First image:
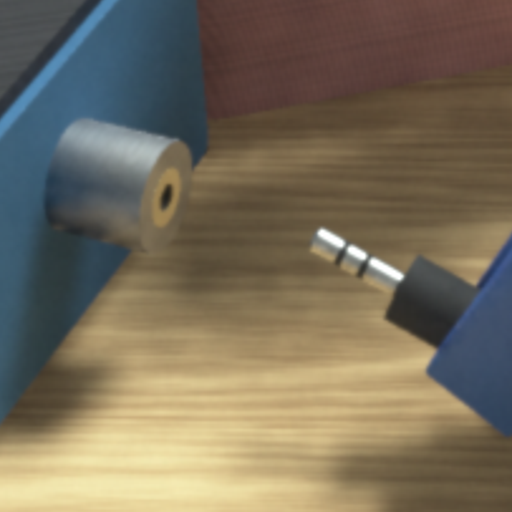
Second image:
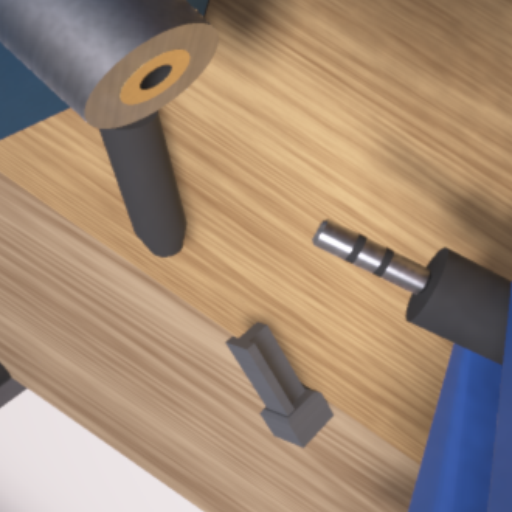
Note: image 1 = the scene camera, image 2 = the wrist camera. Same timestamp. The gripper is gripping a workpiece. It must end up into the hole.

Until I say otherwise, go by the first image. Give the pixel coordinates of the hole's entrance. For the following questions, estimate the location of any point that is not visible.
(166, 197)

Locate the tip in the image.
(313, 237)

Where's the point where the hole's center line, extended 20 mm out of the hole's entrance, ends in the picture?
(294, 229)

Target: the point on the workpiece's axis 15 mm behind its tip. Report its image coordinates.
(408, 290)

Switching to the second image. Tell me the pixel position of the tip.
(316, 229)

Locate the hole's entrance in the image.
(155, 76)

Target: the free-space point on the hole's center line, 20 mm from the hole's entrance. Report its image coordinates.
(295, 210)

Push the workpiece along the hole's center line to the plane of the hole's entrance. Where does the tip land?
(158, 77)

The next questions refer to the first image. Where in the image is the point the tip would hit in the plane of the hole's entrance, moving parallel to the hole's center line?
(165, 200)

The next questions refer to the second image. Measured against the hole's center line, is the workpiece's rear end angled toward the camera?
no

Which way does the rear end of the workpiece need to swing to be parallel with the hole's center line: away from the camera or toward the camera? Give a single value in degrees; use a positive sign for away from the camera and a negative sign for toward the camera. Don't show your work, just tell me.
-11

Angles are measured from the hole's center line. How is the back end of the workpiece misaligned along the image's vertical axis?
Tilted up

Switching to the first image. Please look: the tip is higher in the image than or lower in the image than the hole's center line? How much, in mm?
0.5 mm lower
